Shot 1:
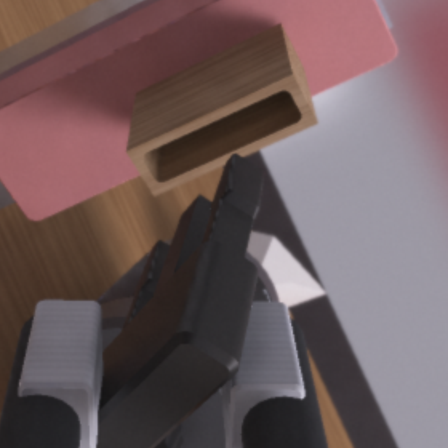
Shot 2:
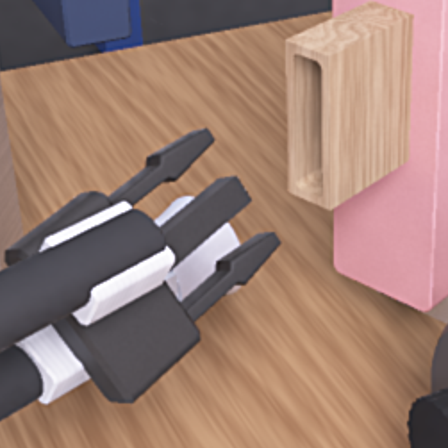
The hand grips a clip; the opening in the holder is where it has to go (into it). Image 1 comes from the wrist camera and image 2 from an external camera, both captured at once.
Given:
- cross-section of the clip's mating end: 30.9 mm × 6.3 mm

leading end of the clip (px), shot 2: (236, 188)
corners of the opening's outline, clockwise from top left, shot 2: (292, 52), (321, 62), (322, 199), (295, 187)

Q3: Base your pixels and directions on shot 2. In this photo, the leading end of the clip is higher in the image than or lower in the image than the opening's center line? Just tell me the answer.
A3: lower

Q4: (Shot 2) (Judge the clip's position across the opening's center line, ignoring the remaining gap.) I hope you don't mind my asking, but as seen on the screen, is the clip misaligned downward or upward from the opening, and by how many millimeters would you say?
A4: Downward, 3.7 mm

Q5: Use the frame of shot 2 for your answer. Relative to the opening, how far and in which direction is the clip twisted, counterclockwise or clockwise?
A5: It's twisted 29.5° counterclockwise.
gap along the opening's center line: 22.6 mm

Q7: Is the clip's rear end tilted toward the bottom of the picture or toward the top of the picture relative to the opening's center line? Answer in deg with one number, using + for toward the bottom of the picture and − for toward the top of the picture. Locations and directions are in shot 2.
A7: +9.3

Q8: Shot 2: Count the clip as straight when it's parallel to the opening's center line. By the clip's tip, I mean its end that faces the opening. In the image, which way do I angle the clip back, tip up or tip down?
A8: Tip down
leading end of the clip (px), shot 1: (205, 212)
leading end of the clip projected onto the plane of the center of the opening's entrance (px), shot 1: (205, 150)

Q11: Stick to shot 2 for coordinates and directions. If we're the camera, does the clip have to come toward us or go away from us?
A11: toward us

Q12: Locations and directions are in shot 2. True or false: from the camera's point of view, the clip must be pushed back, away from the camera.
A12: False

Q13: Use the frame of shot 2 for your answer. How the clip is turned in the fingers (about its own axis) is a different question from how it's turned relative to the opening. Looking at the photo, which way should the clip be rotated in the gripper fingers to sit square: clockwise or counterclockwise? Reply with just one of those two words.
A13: counterclockwise

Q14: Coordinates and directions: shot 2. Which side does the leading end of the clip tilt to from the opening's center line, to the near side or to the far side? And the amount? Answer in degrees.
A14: near side, 8.0°
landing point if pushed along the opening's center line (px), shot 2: (312, 145)
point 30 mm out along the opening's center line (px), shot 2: (204, 184)
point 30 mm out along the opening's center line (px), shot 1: (224, 223)
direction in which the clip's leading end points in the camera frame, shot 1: [0.23, -0.52, 0.82]
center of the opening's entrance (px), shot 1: (220, 137)
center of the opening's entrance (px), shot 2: (308, 127)
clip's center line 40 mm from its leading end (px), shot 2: (84, 316)
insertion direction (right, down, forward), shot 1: [0.04, -0.44, 0.90]

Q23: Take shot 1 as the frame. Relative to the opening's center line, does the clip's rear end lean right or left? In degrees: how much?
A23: left, 11.0°

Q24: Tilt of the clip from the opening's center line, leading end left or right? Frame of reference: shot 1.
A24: right

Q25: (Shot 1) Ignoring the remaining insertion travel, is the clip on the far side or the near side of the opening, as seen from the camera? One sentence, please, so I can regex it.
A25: It is on the far side.

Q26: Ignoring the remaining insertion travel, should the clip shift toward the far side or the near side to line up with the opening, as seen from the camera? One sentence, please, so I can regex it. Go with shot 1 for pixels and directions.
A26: It should shift toward the near side.

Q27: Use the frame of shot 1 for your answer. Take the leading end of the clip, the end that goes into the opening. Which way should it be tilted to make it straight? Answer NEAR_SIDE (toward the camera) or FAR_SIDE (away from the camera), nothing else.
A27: FAR_SIDE

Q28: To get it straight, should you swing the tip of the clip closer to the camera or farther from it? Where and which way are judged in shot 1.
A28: farther
